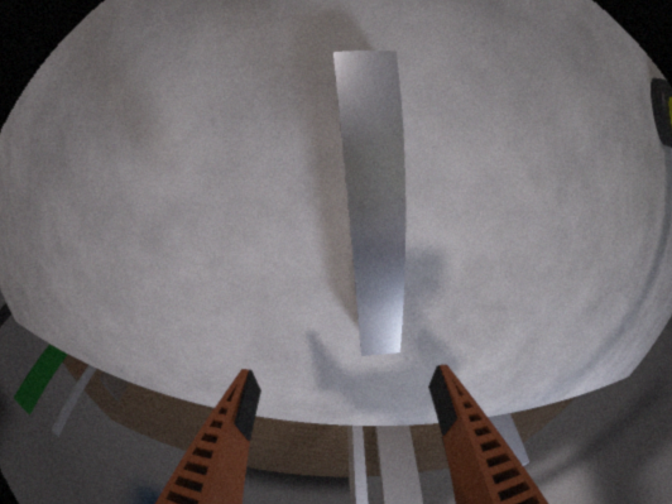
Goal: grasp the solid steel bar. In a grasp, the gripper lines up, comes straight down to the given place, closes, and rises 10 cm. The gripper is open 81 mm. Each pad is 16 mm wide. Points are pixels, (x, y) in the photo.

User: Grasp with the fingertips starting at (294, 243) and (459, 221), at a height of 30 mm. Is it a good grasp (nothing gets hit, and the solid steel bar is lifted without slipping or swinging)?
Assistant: No
